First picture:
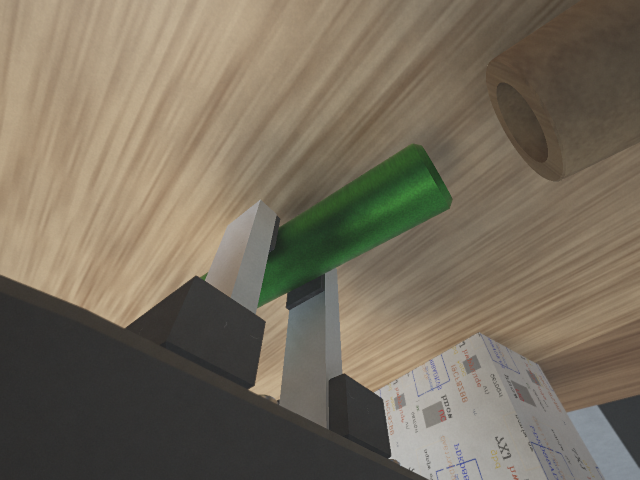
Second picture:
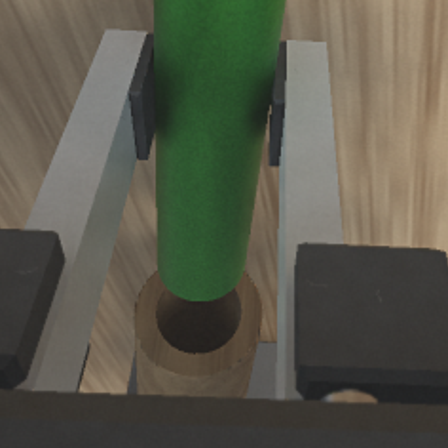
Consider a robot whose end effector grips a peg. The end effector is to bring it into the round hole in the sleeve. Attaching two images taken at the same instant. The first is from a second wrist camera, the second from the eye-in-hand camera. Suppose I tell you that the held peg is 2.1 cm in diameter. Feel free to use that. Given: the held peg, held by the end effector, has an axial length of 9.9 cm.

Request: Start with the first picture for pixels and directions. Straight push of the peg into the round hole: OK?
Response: Yes. It's lined up and straight, so slide it straight in.
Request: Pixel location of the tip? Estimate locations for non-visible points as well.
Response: (437,172)
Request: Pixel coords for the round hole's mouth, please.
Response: (520,123)
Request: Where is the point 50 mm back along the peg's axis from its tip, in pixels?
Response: (296,252)
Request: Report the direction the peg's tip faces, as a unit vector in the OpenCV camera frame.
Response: [0.80, -0.46, -0.38]
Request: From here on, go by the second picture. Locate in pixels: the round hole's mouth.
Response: (199,310)
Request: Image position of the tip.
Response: (201,263)
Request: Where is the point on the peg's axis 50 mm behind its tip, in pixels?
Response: (212,115)
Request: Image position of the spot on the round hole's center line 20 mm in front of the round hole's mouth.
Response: (202,268)
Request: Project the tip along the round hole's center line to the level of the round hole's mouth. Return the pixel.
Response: (198,310)
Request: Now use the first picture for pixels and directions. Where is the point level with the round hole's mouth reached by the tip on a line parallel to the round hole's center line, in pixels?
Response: (520,124)
